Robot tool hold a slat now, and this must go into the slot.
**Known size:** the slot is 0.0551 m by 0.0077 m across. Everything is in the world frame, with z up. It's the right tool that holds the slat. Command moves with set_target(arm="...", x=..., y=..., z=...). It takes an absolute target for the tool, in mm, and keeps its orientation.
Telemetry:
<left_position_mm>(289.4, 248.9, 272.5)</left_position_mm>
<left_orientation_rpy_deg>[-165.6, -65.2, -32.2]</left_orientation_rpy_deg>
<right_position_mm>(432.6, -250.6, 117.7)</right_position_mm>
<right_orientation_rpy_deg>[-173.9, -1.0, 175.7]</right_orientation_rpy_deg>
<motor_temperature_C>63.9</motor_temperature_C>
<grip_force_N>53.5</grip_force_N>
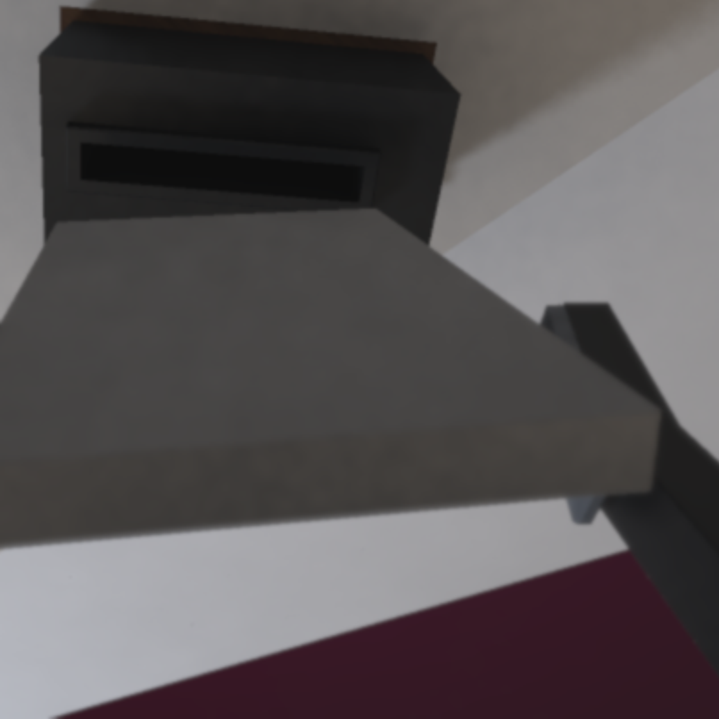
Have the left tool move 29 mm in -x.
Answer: set_target(arm="left", x=260.4, y=248.9, z=272.5)
